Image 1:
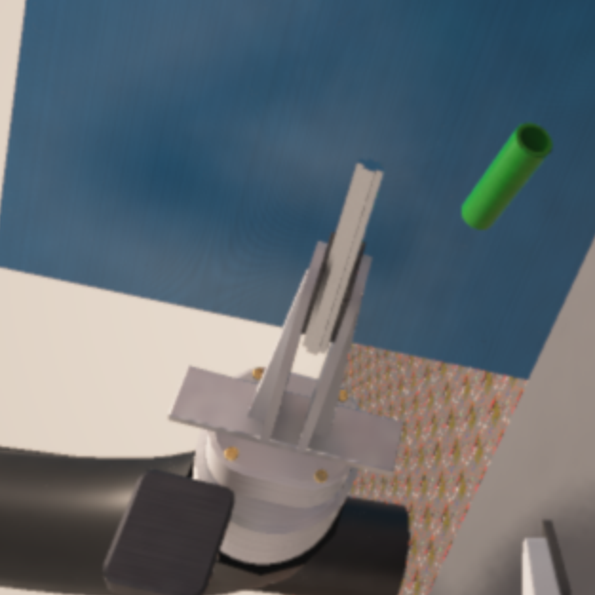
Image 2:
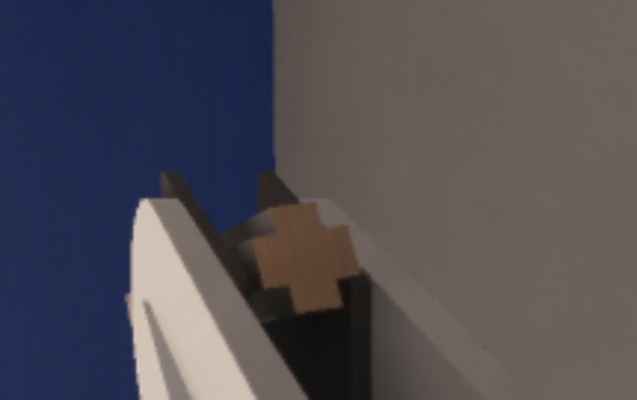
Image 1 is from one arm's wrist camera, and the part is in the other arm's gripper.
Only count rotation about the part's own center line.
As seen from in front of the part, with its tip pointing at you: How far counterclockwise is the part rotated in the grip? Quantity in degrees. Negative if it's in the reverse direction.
-7.5

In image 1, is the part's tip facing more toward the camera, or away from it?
toward

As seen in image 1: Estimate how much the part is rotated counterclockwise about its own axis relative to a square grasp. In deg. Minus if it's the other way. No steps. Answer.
-7.5
